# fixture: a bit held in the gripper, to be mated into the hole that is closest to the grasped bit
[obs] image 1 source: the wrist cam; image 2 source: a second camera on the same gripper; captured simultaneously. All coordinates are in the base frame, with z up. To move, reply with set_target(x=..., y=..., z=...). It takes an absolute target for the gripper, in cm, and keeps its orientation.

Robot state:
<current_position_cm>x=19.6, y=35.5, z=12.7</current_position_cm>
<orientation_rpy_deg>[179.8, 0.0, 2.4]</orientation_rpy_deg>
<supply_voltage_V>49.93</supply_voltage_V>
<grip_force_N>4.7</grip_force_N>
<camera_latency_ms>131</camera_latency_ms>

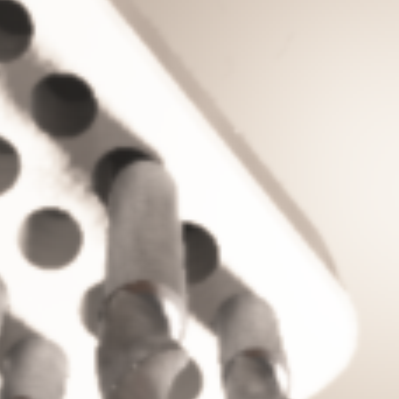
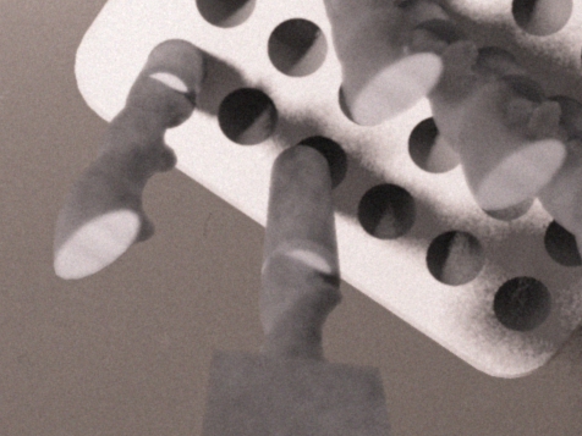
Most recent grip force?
4.7 N
